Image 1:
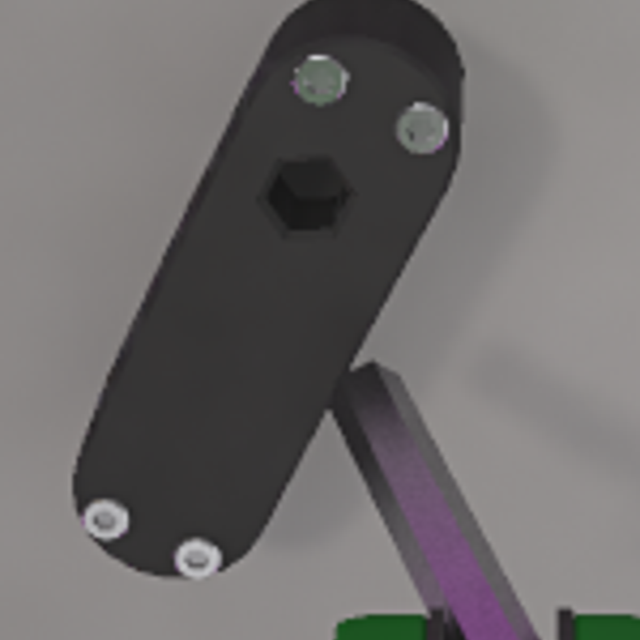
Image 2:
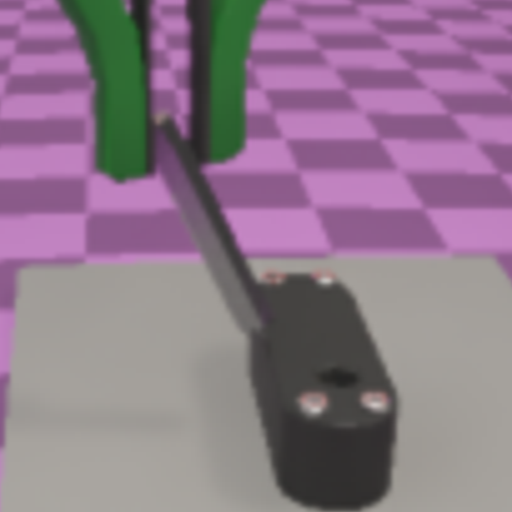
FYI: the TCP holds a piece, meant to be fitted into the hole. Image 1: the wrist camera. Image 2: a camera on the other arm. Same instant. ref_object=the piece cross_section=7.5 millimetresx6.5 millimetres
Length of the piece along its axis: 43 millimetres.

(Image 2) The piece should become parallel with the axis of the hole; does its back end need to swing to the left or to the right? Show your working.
Tip at (257, 324)
30 mm back along its center line: (186, 184)
If it were straight, that would be at (260, 170)
The difference has a component of 73.6 px to the left
At about 5.84 px/mm, that's 73.6 / 5.84 = 12.6 mm
Its back end leans asin(12.6 / 30) = 25° that way, so its tip points to the right
So: right

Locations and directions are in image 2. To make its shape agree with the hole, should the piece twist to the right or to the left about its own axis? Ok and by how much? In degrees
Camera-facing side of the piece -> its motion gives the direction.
left, 14°

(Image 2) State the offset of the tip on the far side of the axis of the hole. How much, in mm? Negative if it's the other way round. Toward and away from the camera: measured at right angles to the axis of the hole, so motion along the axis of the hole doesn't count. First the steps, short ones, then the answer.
Image 2: tip at (257, 324), hole at (338, 375)
Image 1: tip at (362, 388), hole at (306, 198)
Let g be the gap along the axis, d the offset away from image 2's camera, and s the offset to the right in image 2
s ≈ -15.0 mm
In image 2 it looks 8.3 mm out along the axis: 0.88 g + 0.47 d + 0.02 s = 8.3
In image 1 it looks 16.4 mm out along the axis: 0.38 g + 0.86 d - 0.35 s = 16.4
Solving: g = 3.7 mm, d = 11.3 mm
So: 11.3

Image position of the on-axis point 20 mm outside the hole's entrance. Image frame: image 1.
(285, 286)

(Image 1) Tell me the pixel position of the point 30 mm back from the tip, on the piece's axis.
(471, 604)

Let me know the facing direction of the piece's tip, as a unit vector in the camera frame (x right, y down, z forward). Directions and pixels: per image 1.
[-0.44, -0.68, 0.59]

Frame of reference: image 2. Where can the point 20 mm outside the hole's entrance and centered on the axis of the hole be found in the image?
(345, 271)

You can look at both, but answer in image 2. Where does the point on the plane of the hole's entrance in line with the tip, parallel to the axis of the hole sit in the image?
(256, 341)

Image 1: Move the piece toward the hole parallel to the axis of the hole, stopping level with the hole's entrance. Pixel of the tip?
(365, 371)
